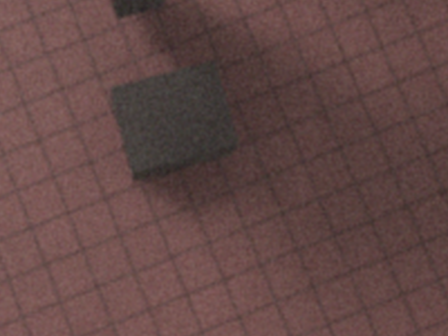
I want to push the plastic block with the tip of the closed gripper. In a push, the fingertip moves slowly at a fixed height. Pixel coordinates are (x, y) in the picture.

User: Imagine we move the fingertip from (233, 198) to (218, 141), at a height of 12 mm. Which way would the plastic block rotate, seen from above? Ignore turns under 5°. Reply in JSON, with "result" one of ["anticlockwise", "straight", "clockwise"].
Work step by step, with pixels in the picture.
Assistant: In the picture, it goes mostly up.
The center of mass is at (173, 122).
The push's line passes right of the center of mass.
Pushing up, right of the center of mass, turns it counterclockwise.
Answer: {"result": "anticlockwise"}
